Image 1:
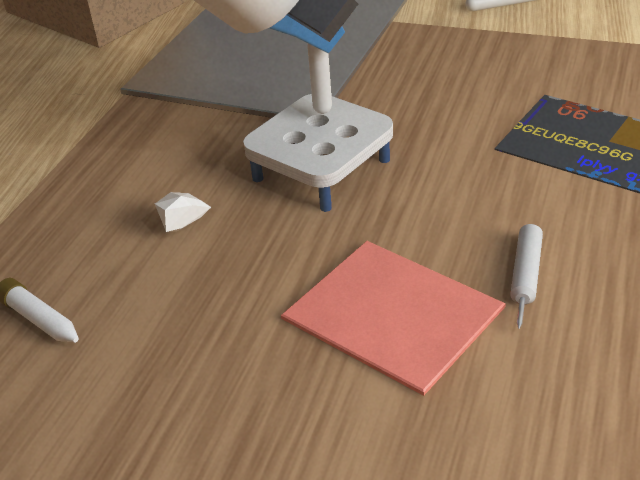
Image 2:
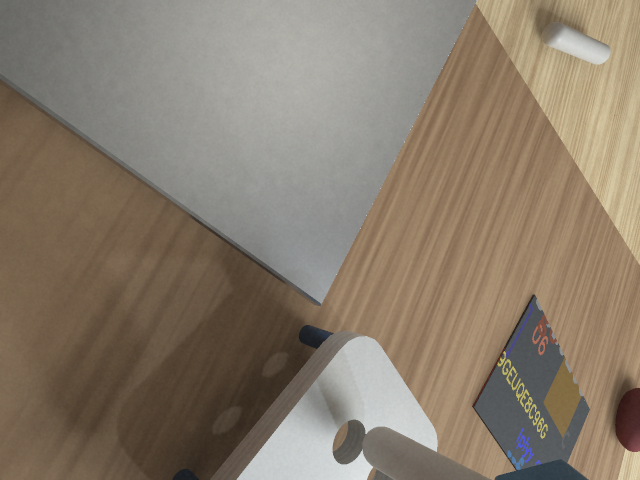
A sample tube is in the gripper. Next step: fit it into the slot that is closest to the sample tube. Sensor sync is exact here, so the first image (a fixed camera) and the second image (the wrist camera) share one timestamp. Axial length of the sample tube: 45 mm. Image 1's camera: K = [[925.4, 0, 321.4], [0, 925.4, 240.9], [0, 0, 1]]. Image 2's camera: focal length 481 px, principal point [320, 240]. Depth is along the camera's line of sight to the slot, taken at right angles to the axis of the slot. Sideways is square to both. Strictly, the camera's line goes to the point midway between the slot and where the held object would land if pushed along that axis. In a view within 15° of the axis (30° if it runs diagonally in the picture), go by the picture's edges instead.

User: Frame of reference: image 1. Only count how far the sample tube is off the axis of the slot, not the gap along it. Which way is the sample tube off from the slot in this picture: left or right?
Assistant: right
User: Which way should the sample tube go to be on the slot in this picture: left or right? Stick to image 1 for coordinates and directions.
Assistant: left
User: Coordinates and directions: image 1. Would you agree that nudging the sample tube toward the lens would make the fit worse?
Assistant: No
